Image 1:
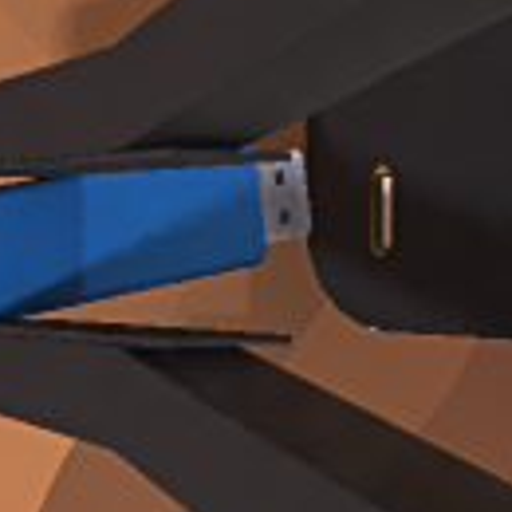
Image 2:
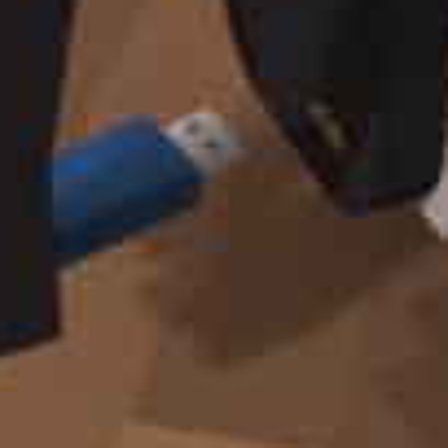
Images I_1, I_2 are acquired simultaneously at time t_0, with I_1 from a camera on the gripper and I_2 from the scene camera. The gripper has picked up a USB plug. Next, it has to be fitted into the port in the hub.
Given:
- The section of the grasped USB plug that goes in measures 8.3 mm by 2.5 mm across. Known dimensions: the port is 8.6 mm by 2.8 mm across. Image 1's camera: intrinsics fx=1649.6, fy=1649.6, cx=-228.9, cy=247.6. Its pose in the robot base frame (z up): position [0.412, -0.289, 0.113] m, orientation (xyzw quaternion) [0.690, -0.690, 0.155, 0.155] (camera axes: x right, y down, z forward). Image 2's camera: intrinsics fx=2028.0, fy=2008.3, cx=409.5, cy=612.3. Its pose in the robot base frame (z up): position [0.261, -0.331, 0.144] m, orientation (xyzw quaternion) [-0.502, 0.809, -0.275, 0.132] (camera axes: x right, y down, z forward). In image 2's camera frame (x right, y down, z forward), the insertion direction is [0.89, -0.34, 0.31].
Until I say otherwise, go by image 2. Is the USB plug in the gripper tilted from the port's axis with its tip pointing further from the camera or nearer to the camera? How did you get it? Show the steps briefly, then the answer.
If it were straight, the USB plug would be seen about 72° from end-on
It's seen about 66° from end-on
Its tail end leans 72 - 66 = 6° nearer to the camera, so its tip points further from the camera
So: further
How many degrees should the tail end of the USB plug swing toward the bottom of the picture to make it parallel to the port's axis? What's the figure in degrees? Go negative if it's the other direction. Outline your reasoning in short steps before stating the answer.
Tip at (227, 133)
20 mm back along its center line: (70, 205)
If it were straight, that would be at (56, 184)
The difference has a component of 24.8 px toward the bottom of the picture
At about 9.64 px/mm, that's 24.8 / 9.64 = 2.6 mm
Its tail end leans asin(2.6 / 20) = 7° that way, so its tip points toward the top of the picture
So: -7
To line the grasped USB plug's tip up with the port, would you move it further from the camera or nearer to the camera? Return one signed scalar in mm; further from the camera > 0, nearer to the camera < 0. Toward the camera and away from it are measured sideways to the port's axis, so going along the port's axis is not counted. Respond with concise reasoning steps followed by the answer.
Image 2: tip at (227, 133), port at (325, 121)
Image 1: tip at (299, 192), port at (381, 211)
Let g be the gap along the axis, d the offset away from image 2's camera, and s the offset downward in image 2
s ≈ -1.7 mm
In image 2 it looks 10.7 mm out along the axis: 0.94 g + 0.35 d = 10.7
In image 1 it looks -1.7 mm across the axis (down is positive): -0.7 d + 0.72 s = -1.7
Solving: g = 11.1 mm, d = 0.7 mm
So: -0.7
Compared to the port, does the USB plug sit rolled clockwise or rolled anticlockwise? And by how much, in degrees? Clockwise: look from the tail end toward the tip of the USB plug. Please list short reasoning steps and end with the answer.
Across its tip, its midline runs from (206, 112) to (249, 154)
Matched to the port, that would run from (206, 112) to (249, 154)
So it's rolled about 0°
So: 0°
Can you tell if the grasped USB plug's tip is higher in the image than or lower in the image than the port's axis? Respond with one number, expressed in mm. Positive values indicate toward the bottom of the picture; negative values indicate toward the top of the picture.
-1.7
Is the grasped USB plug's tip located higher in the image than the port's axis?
yes
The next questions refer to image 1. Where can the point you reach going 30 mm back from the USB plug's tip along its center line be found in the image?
(35, 245)
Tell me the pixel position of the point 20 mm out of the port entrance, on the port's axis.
(220, 209)
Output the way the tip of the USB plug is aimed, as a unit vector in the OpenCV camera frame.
[0.90, -0.17, 0.41]
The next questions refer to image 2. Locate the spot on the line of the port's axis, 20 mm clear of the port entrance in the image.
(159, 170)
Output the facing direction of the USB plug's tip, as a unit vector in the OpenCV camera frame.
[0.80, -0.47, 0.38]
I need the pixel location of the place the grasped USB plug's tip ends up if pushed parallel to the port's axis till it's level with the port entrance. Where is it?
(319, 106)
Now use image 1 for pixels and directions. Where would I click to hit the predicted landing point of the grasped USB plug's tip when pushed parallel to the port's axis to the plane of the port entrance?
(387, 194)
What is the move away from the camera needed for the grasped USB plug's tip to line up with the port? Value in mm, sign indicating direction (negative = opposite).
0.7
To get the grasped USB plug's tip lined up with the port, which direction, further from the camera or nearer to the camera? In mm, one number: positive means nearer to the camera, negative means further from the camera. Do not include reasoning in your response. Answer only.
-0.7
